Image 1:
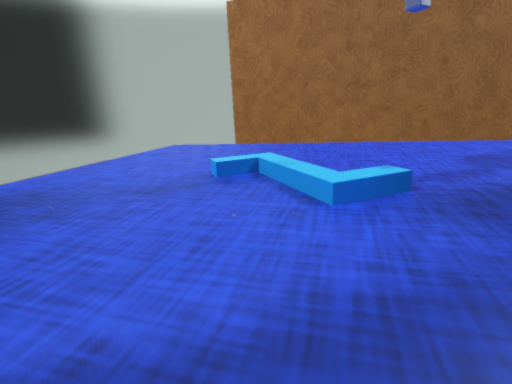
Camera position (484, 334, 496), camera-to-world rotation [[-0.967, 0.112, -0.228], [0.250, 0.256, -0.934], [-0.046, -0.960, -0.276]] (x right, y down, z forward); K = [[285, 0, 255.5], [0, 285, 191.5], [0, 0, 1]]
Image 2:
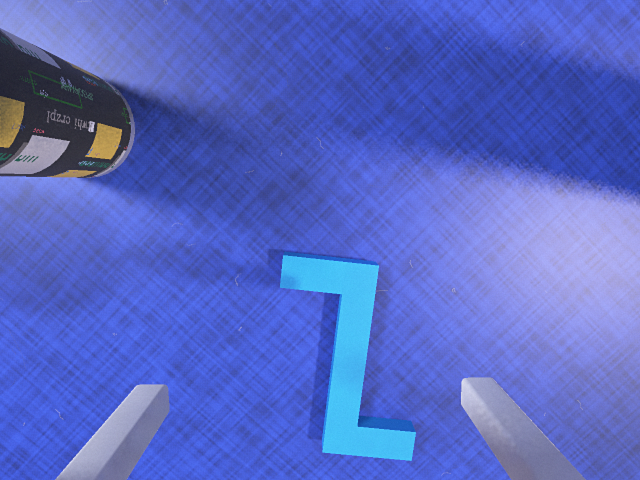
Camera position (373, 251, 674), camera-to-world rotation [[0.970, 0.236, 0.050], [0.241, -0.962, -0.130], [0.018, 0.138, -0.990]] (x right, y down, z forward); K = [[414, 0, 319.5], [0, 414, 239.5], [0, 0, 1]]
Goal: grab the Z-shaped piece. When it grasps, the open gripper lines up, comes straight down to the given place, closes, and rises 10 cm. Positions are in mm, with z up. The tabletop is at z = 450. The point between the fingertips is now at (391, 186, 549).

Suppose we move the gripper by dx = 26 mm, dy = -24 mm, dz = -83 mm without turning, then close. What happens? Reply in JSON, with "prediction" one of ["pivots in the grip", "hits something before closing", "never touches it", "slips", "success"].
{"prediction": "never touches it"}

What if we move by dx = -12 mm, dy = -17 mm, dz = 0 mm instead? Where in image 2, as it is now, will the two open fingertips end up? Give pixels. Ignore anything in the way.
(123, 437) and (410, 430)

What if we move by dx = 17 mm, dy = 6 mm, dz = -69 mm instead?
(254, 321) and (446, 317)

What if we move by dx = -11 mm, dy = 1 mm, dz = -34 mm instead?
(172, 346) and (406, 341)

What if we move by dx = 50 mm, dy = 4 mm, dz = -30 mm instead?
(320, 377) and (553, 372)
